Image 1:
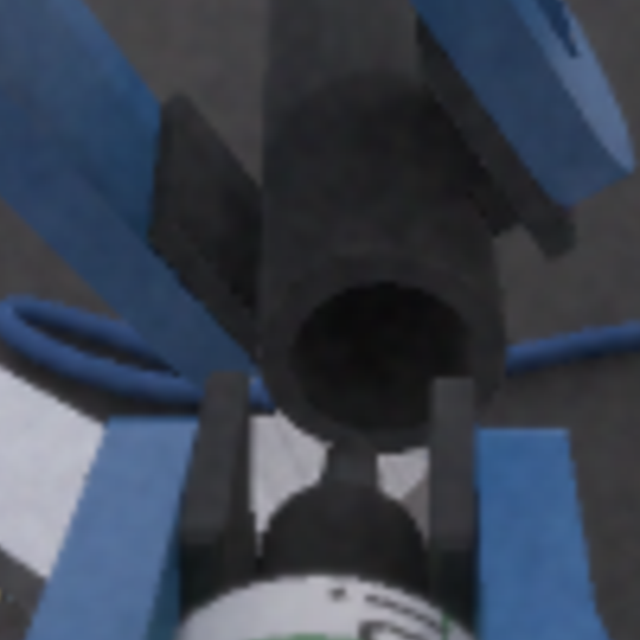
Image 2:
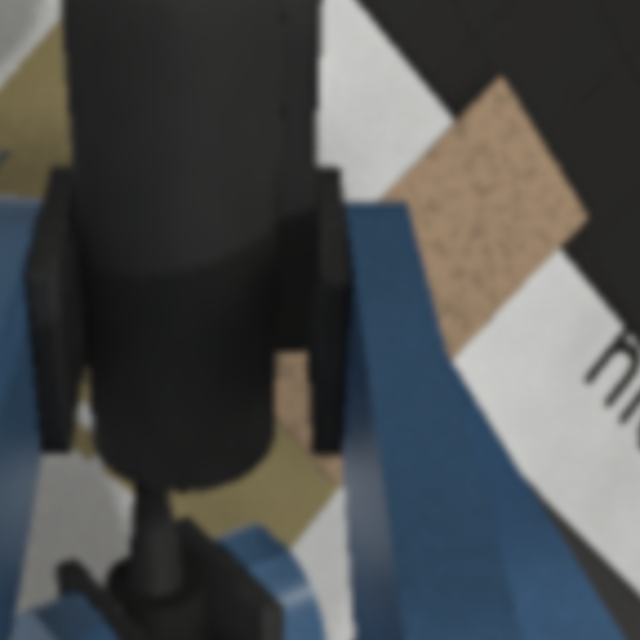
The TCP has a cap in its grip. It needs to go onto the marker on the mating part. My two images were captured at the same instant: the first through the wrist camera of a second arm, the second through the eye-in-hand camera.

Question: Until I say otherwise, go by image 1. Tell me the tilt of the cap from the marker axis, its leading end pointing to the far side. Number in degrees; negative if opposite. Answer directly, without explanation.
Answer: 7

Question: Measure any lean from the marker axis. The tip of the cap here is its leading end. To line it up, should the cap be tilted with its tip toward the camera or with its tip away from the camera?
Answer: Tilt it 7° with its tip toward the camera.

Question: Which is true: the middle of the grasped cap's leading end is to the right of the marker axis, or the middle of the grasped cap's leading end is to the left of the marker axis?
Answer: Right

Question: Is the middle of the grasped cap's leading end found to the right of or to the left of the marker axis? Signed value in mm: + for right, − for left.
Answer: 1.3

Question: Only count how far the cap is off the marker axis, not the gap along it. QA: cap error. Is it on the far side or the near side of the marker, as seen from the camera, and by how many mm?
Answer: Near side, 3.2 mm

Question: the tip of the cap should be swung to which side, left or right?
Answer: left

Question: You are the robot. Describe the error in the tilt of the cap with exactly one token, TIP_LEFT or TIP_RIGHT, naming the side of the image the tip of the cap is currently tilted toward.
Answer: TIP_RIGHT
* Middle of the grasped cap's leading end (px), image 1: (383, 359)
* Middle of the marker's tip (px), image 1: (352, 455)
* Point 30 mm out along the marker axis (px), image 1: (374, 233)
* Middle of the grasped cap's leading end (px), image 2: (183, 434)
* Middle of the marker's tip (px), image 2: (150, 483)
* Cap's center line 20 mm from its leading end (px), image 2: (178, 220)
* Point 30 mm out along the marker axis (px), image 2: (136, 141)
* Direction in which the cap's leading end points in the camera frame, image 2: [0.00, 0.83, 0.56]
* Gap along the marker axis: 5.8 mm
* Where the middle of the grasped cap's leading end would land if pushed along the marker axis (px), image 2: (185, 495)
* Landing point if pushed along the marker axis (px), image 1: (379, 409)

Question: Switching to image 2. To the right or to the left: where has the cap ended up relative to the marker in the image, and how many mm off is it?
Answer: To the right, 2.8 mm

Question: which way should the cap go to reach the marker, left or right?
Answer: left
